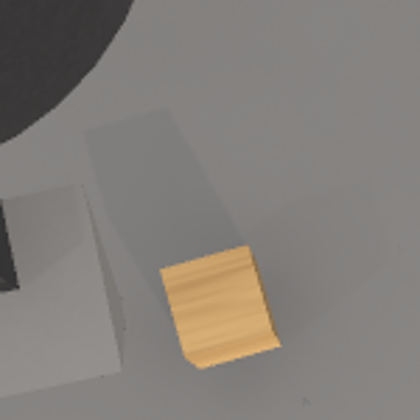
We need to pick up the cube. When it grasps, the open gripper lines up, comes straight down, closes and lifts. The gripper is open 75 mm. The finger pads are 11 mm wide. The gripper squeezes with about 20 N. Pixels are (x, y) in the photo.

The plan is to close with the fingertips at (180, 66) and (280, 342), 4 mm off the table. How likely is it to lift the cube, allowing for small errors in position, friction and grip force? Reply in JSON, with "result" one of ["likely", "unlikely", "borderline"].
{"result": "borderline"}
